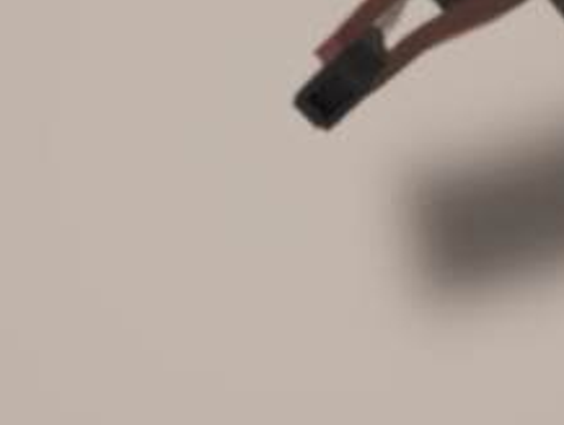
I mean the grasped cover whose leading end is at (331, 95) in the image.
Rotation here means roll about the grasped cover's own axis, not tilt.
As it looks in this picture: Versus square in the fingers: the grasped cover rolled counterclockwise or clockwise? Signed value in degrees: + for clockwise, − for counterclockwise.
-4.4
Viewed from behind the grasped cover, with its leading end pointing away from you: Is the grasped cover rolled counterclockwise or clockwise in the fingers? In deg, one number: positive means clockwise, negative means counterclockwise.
4.4
